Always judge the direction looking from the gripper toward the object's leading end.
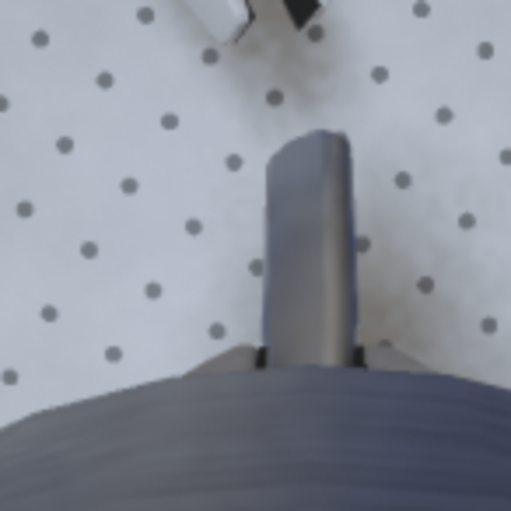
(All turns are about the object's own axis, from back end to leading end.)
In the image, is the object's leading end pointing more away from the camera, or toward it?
away

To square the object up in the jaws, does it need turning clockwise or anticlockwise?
clockwise
